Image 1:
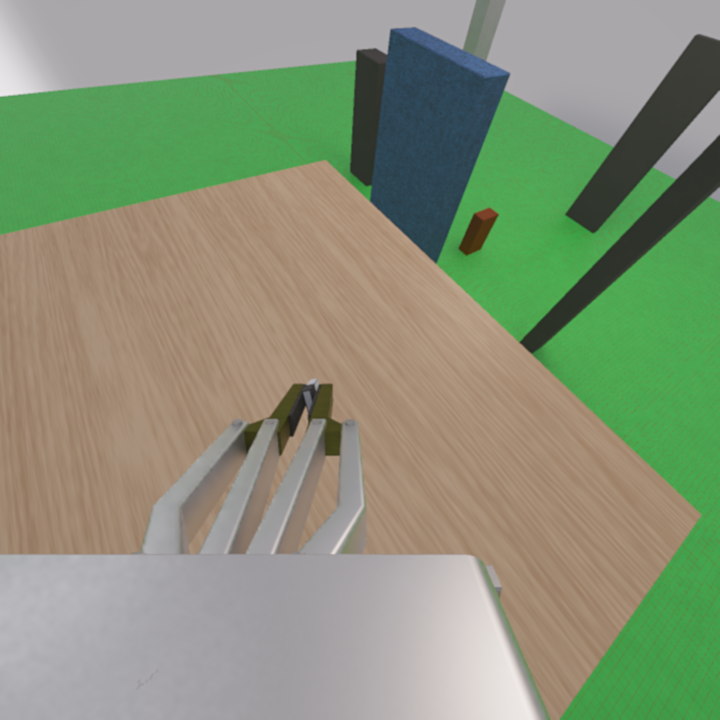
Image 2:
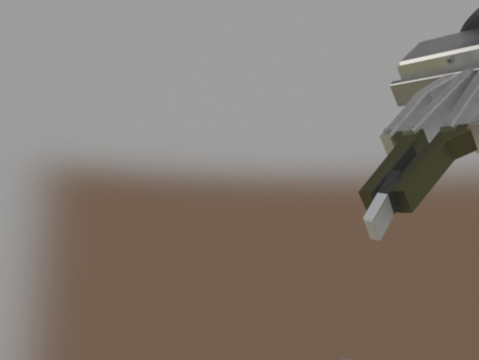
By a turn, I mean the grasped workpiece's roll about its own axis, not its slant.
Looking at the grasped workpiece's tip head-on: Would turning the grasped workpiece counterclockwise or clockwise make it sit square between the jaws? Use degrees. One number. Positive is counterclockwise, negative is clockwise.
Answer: +13
